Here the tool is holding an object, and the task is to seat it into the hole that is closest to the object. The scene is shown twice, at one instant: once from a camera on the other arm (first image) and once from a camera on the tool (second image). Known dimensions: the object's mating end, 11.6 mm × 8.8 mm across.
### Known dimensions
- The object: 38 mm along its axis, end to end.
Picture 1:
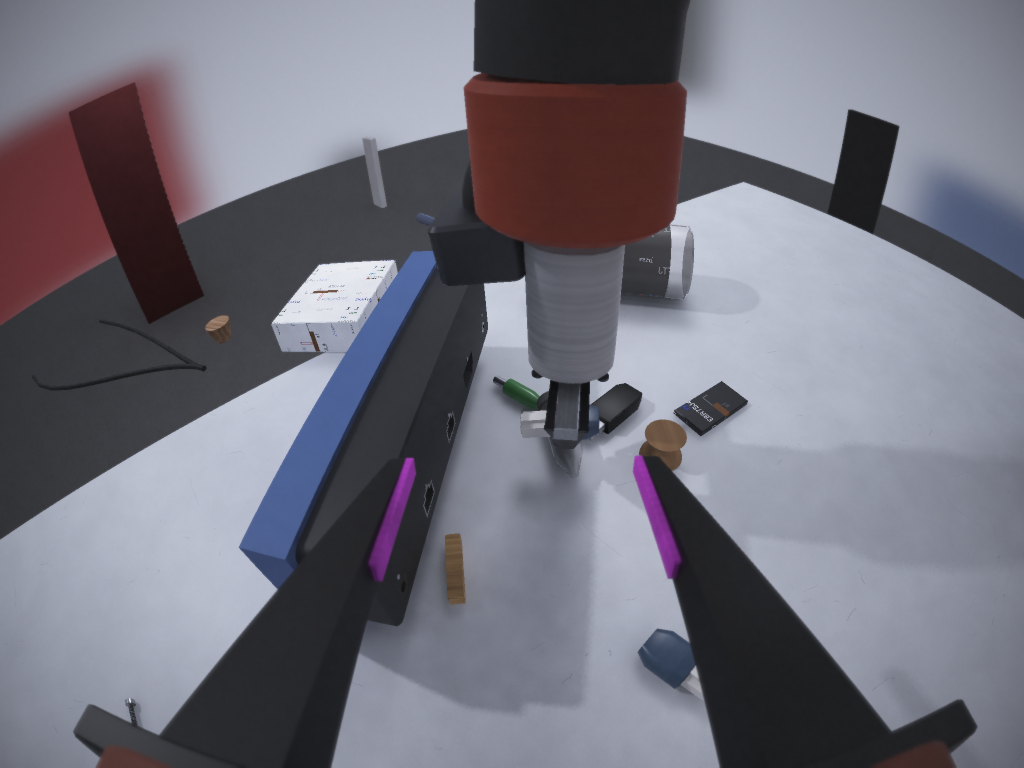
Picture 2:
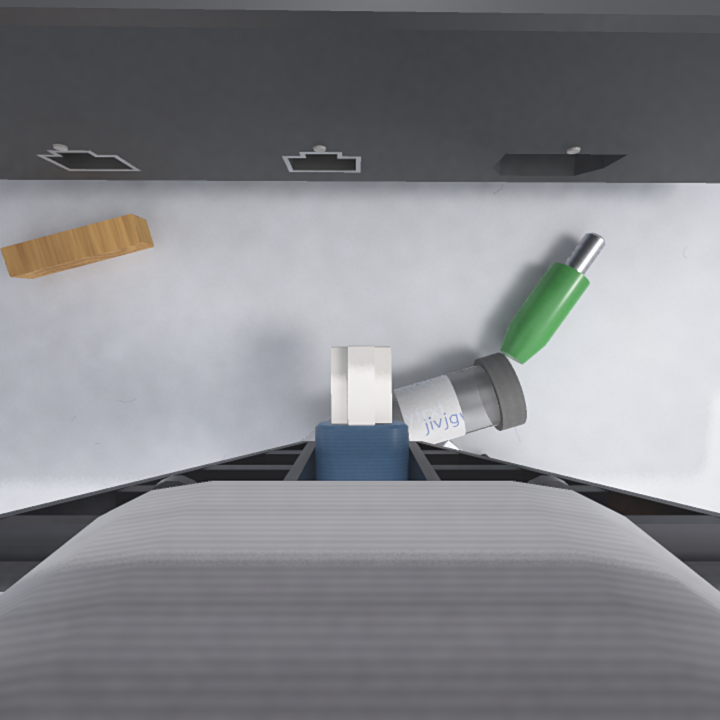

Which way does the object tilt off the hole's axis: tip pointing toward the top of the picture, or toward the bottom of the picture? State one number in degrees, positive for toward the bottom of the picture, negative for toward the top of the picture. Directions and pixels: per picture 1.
+6.6
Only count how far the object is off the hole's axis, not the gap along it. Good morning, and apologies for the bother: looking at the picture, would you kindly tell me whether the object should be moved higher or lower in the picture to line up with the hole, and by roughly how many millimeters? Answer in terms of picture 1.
Lower, by 4 mm
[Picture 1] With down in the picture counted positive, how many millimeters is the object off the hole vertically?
-4 mm
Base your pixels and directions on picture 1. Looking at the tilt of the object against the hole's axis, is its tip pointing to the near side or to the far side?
far side
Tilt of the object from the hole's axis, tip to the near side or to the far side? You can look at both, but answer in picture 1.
far side
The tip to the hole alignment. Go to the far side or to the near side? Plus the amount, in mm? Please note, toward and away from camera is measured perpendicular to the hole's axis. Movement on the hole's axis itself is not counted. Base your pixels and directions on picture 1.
6 mm to the near side
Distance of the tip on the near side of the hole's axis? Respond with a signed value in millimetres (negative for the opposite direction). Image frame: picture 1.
-6
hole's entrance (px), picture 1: (450, 427)
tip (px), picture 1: (522, 424)
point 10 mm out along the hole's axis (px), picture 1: (470, 428)
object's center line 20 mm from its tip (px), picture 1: (562, 422)
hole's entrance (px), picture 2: (323, 164)
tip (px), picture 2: (361, 347)
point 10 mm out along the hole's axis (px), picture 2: (323, 219)
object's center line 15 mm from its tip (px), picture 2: (361, 422)
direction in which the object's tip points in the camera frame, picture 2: [-0.01, -1.00, 0.06]
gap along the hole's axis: 35 mm
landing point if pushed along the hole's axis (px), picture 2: (361, 168)
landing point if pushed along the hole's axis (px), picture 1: (454, 420)
